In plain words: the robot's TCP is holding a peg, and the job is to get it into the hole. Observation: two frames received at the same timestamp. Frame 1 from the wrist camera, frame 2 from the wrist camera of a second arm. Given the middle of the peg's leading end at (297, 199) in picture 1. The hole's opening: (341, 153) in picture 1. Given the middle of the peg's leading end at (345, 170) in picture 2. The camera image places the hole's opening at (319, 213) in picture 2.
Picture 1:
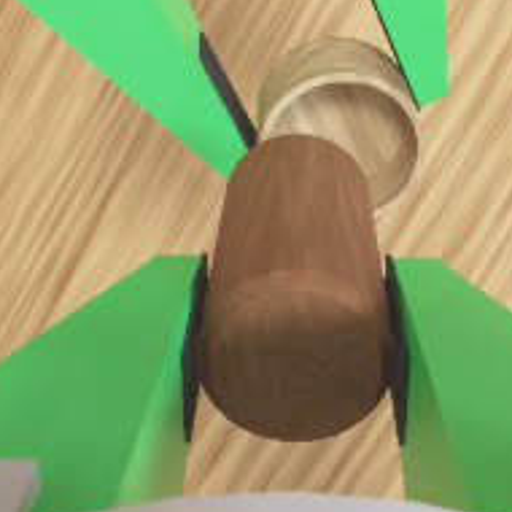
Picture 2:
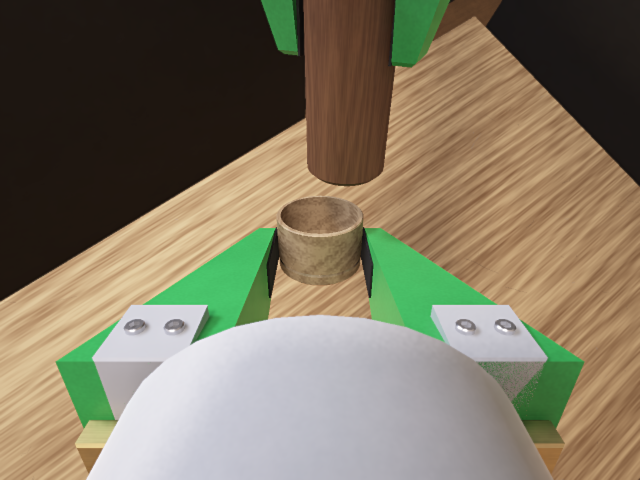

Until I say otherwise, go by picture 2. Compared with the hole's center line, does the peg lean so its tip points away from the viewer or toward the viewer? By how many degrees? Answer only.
6° away

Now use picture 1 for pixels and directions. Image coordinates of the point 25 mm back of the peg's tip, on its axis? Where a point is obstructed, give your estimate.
(296, 254)

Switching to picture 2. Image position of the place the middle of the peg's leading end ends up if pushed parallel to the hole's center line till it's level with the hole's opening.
(343, 218)

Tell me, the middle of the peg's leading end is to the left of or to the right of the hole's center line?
right

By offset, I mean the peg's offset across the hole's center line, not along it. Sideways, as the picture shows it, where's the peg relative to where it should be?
Too far right

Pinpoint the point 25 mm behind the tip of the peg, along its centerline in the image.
(348, 100)

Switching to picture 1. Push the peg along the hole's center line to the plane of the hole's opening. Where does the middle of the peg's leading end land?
(293, 154)

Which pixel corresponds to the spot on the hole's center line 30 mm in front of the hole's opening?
(354, 223)

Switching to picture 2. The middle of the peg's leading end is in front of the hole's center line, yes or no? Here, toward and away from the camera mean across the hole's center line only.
yes

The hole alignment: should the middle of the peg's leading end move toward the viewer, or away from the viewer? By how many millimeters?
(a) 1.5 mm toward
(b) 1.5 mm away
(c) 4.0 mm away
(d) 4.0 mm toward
c

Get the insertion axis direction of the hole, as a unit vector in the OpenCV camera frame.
[0.00, 0.85, 0.53]

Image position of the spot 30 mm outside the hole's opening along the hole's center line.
(319, 140)

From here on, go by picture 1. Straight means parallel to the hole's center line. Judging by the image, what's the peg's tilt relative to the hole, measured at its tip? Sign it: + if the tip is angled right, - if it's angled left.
2°

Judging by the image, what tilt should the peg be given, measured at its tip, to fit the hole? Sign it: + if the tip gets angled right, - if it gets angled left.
-2°

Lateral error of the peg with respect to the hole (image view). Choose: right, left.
Left

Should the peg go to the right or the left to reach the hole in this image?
The right
